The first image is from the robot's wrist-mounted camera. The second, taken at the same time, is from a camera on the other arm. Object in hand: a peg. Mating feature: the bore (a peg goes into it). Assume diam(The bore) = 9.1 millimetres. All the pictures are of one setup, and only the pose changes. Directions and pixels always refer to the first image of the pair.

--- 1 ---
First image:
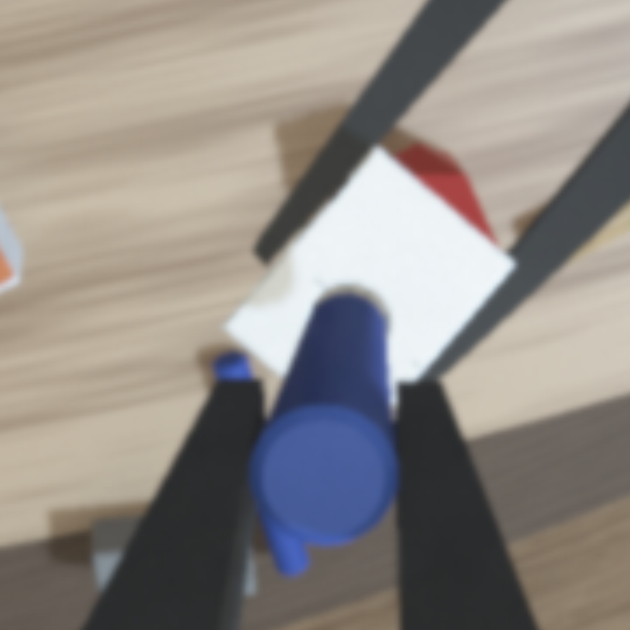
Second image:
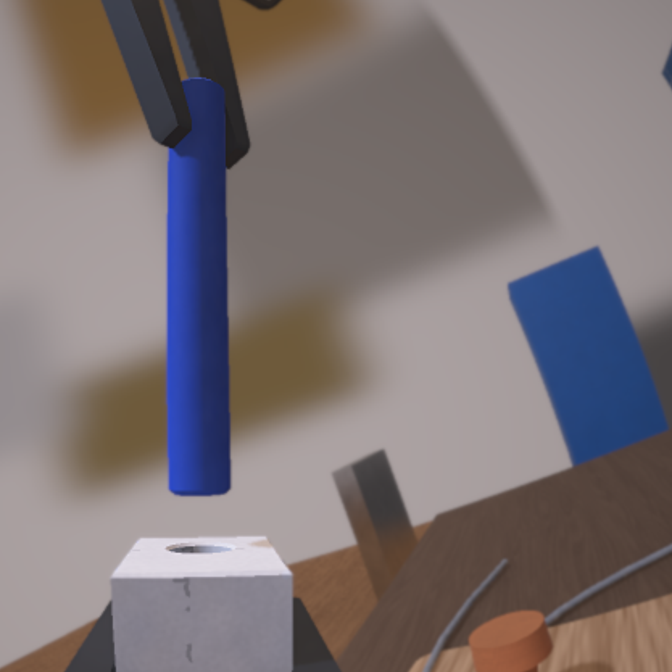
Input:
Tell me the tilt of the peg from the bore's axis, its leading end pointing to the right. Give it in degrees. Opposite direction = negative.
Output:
0

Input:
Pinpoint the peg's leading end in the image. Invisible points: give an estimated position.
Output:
(345, 331)

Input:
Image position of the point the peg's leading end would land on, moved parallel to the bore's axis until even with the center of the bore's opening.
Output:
(347, 322)

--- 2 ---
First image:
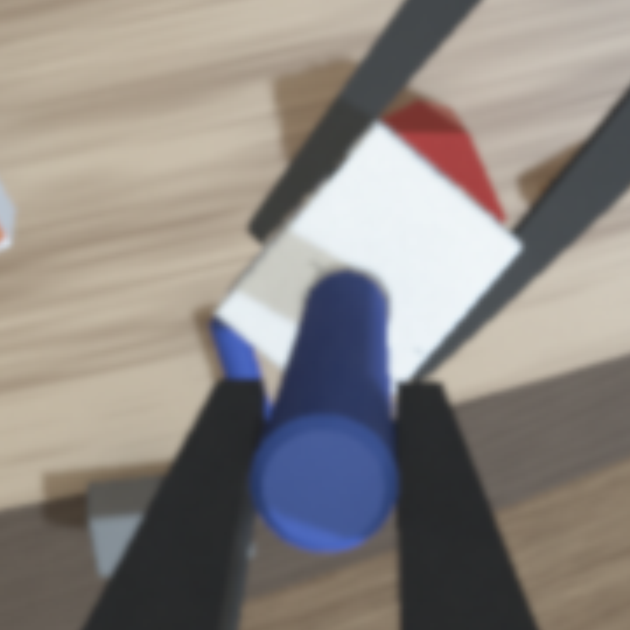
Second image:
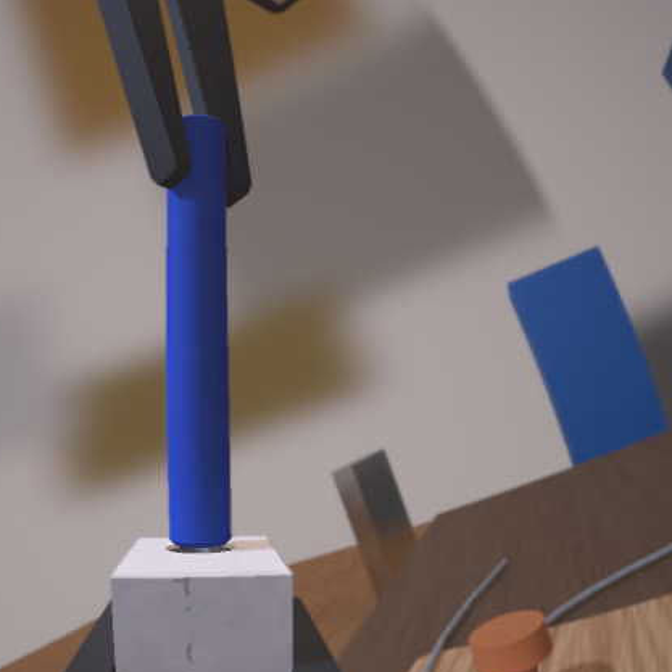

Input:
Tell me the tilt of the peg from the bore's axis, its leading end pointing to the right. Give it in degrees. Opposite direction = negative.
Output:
0

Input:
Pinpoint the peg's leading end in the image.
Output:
(345, 308)

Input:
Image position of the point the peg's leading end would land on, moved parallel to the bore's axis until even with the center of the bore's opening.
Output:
(346, 307)

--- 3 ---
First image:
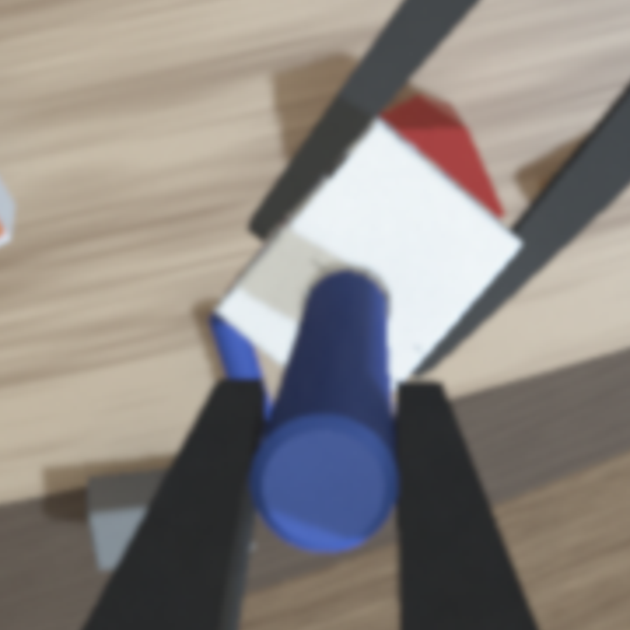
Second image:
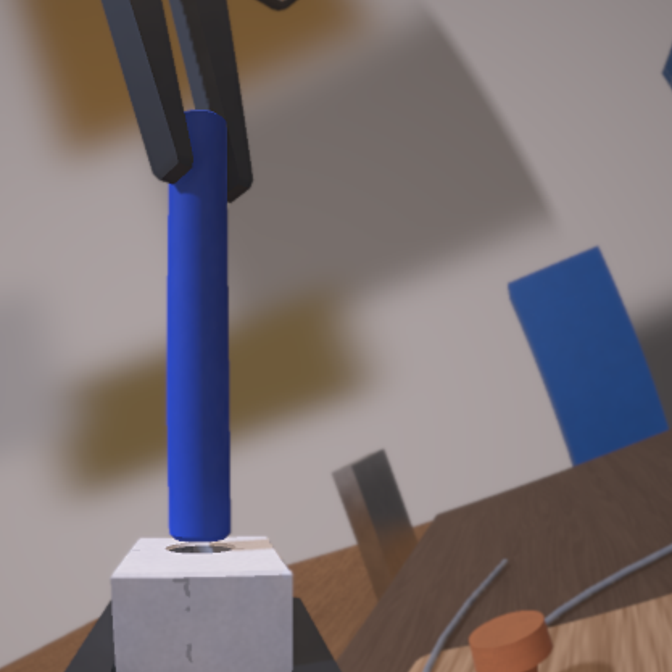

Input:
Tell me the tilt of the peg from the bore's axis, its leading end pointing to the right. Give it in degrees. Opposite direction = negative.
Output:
0

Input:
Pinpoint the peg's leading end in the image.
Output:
(345, 308)

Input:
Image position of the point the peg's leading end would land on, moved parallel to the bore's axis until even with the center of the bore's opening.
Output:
(346, 306)
